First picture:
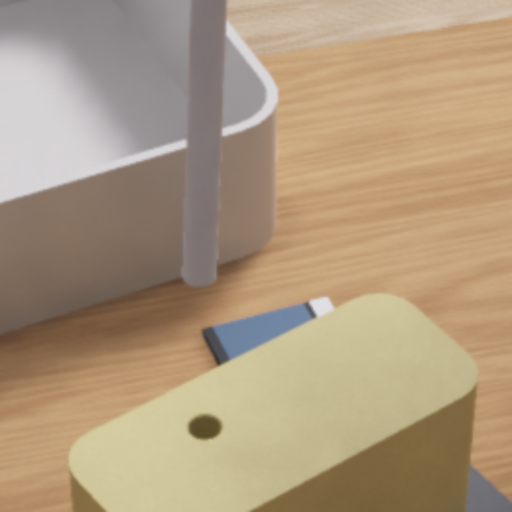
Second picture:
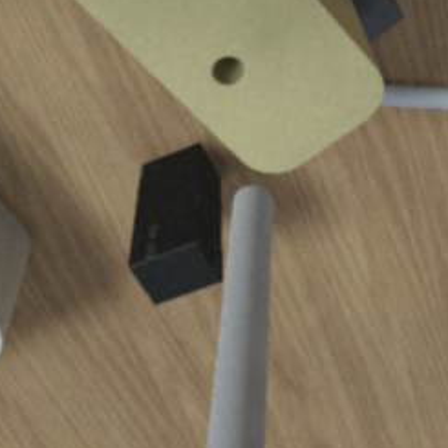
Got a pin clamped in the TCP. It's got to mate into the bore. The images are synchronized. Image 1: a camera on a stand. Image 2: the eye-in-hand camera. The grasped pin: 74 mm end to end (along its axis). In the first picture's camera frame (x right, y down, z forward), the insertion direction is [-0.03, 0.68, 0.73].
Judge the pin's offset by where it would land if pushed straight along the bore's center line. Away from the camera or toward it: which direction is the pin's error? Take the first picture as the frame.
Toward the camera.

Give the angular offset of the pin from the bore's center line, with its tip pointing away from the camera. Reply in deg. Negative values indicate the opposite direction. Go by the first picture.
-5

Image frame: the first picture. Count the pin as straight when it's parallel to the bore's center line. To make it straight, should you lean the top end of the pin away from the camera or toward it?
toward

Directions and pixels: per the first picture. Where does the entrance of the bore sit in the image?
[204, 426]

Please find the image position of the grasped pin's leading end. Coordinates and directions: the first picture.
[199, 276]

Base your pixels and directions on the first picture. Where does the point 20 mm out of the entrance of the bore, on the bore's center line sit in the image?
[202, 353]

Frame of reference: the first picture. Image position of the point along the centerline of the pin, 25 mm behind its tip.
[203, 163]

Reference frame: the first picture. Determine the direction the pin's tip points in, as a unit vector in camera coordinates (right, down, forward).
[-0.07, 0.74, 0.67]

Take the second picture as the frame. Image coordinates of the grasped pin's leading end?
[253, 202]

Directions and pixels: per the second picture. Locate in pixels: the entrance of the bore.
[228, 71]

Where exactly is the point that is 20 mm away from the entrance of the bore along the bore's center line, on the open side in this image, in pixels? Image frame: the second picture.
[231, 125]

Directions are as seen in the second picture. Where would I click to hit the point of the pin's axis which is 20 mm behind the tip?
[247, 292]

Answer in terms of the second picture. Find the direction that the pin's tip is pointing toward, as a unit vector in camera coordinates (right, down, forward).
[0.06, -0.45, 0.89]

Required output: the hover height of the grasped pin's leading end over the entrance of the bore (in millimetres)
42.3

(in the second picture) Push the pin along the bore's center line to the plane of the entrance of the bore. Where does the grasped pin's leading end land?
[243, 71]

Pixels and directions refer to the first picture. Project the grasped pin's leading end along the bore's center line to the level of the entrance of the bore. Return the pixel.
[203, 437]

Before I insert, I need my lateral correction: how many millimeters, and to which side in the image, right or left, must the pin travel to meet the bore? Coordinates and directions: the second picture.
3.0 mm, left

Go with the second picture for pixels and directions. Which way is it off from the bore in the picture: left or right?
Right
